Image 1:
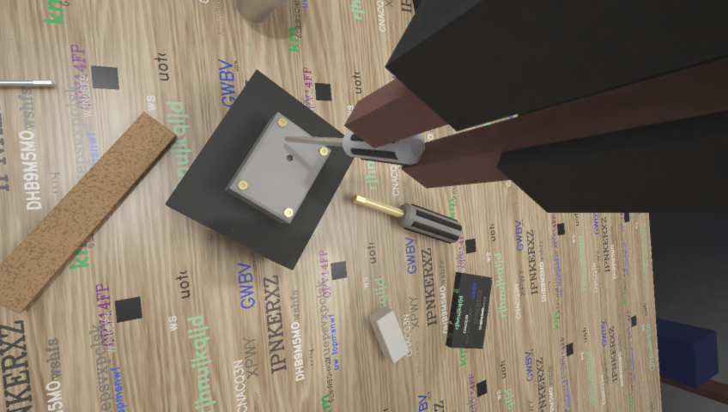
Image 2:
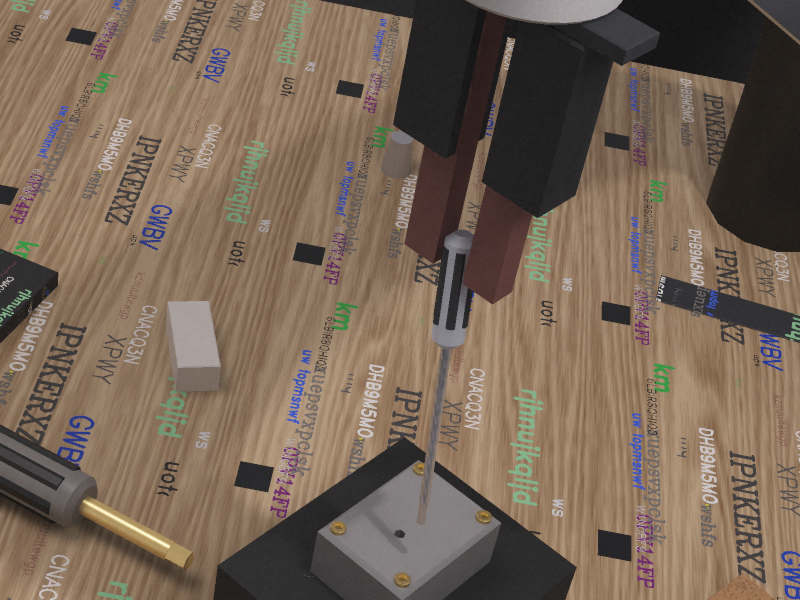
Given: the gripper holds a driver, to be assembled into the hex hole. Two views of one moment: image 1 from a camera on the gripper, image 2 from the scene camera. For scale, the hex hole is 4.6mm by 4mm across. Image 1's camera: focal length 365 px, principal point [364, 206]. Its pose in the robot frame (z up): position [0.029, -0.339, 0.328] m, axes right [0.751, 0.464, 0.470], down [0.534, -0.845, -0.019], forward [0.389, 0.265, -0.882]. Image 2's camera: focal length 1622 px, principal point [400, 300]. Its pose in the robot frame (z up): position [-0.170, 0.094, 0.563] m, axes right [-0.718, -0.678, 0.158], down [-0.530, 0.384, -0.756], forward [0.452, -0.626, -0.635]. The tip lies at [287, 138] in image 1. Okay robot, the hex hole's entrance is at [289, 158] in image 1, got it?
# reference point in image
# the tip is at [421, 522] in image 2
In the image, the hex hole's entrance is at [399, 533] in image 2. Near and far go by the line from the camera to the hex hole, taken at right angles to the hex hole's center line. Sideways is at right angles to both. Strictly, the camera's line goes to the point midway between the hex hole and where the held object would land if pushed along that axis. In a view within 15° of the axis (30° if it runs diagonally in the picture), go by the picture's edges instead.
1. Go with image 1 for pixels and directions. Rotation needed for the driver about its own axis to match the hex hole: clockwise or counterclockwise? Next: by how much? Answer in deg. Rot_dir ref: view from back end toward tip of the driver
Can't tell exactly from this view: probably between 21° clockwise and 9° counterclockwise. A closer look or another angle would help.
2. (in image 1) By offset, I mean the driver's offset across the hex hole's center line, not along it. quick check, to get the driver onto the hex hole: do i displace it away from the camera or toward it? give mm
away from the camera, 1 mm
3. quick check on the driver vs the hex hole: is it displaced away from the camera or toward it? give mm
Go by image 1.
toward the camera, 1 mm
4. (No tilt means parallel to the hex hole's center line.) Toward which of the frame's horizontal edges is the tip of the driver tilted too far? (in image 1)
Toward the top edge
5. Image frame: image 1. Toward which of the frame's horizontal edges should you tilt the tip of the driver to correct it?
Toward the bottom edge
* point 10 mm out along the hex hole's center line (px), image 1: [294, 156]
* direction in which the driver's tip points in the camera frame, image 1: [-0.53, -0.18, 0.83]
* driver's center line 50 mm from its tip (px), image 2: [437, 411]
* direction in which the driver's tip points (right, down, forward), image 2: [-0.11, 0.88, 0.47]
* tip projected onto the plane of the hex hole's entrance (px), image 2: [413, 555]
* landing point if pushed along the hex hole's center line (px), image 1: [279, 144]
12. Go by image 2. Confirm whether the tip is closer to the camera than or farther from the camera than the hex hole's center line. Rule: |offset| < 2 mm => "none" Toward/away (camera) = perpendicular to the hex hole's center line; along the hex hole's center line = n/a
closer
